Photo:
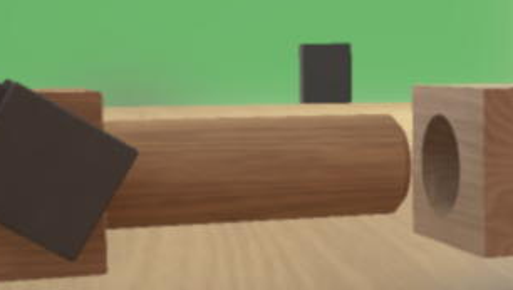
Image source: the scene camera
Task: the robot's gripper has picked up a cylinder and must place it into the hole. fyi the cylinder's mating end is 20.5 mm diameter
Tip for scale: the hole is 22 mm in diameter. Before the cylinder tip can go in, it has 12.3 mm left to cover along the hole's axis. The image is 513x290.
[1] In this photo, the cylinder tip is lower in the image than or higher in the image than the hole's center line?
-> Higher
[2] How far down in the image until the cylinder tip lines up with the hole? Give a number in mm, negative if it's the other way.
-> +0.8
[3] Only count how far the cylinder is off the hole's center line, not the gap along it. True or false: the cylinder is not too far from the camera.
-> True
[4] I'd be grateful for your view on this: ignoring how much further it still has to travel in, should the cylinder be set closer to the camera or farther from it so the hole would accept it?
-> farther
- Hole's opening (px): [439, 165]
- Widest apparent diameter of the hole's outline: 102 px
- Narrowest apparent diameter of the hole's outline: 39 px
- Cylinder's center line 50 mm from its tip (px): [150, 173]
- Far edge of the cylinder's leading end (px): [383, 164]
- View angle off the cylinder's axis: 70°
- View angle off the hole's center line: 68°
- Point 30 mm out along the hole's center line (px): [304, 171]
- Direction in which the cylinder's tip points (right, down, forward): [0.94, -0.04, 0.35]
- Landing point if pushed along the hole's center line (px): [452, 161]
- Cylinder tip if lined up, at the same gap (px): [385, 167]
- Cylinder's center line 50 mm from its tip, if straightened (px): [150, 173]
